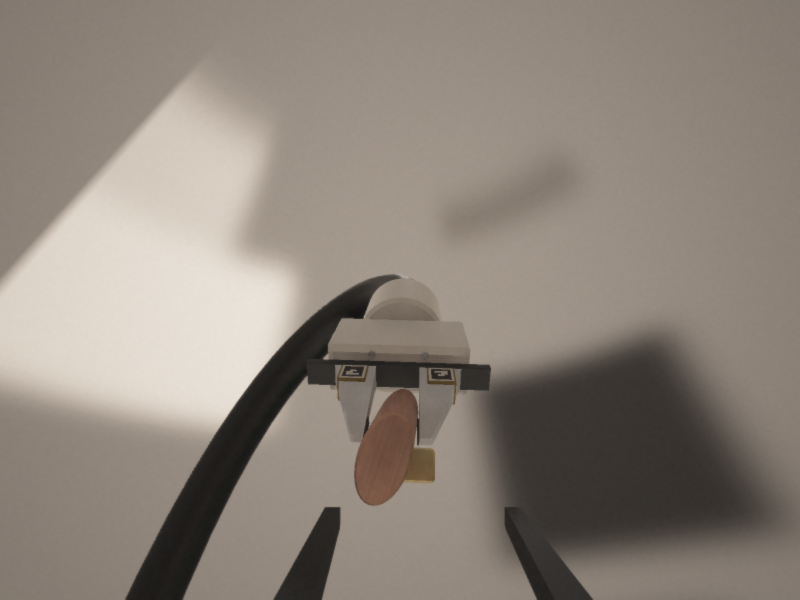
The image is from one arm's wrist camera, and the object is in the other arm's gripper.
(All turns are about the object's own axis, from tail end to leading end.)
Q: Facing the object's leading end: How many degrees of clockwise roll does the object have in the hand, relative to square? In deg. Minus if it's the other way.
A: 17

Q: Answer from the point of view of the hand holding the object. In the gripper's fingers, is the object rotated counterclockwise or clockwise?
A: Counterclockwise

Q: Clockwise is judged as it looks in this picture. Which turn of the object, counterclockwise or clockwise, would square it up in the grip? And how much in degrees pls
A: Counterclockwise, 17°

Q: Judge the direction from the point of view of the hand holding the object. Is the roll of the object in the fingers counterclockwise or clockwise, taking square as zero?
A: Counterclockwise
